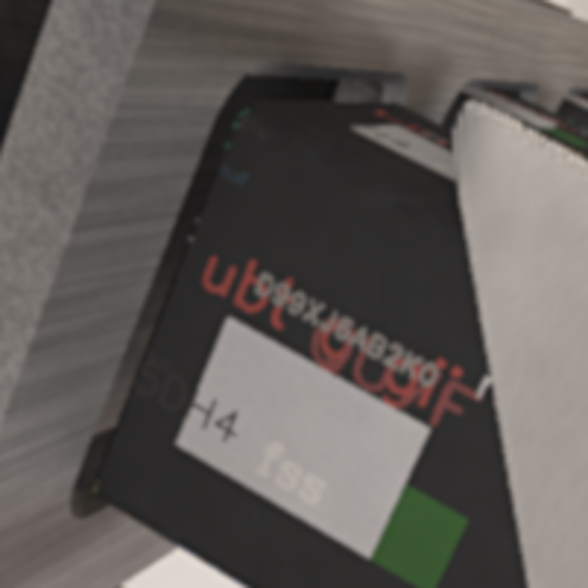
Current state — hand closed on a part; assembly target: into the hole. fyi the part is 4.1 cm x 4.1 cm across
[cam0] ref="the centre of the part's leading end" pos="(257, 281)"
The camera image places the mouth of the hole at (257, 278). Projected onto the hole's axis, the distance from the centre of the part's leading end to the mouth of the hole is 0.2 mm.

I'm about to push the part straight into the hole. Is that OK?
Yes. It's lined up and straight, so push it straight in.

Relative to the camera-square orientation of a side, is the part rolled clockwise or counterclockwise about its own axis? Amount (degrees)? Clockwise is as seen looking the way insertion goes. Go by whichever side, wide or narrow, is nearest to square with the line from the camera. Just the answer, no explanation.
18 degrees counterclockwise

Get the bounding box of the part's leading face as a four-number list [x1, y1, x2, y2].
[88, 104, 396, 496]

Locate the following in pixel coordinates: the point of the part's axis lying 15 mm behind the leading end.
(381, 349)

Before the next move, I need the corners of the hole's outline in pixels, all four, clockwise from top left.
(239, 81), (406, 89), (269, 411), (72, 511)

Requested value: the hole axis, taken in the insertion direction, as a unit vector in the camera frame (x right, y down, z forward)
[-0.86, -0.45, 0.25]

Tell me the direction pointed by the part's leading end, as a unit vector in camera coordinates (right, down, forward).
[-0.85, -0.45, 0.25]

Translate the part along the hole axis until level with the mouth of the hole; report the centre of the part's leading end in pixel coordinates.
(256, 281)

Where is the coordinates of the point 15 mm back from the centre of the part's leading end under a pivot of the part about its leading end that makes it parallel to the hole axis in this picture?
(381, 349)
